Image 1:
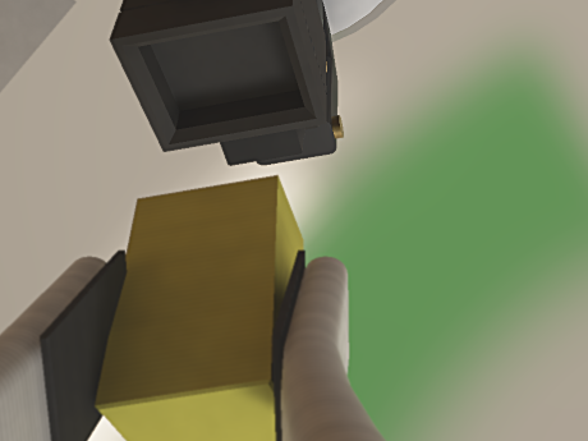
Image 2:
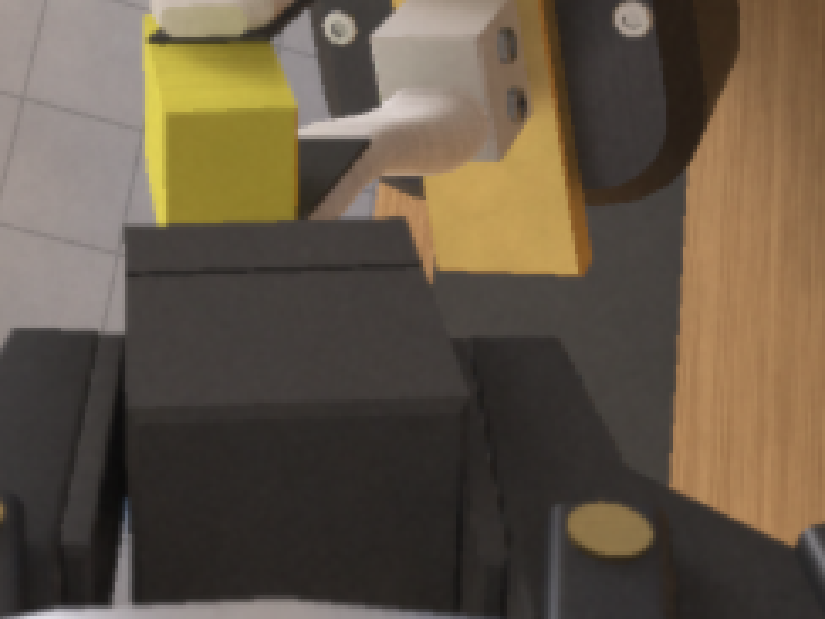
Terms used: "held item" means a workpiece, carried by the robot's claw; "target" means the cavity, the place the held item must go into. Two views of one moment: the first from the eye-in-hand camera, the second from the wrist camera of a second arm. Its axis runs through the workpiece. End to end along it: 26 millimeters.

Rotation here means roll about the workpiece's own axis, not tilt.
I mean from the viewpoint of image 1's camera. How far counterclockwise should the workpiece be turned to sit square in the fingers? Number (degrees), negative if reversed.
-10
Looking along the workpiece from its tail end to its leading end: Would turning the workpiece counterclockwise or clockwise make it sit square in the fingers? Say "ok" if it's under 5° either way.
Clockwise
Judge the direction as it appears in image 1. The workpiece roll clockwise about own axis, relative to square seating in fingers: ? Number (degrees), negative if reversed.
-10
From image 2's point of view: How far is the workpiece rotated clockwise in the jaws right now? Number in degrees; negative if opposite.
10
